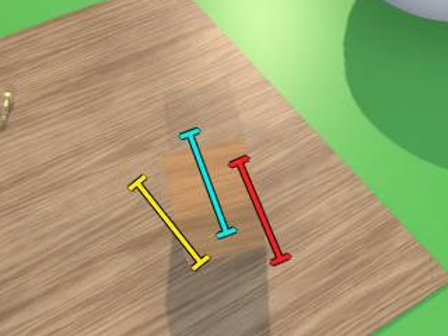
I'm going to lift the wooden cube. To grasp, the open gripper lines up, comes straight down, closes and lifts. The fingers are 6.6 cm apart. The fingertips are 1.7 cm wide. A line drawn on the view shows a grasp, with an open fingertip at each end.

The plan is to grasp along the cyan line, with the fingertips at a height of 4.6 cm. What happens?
The fingers miss it, and close on air.
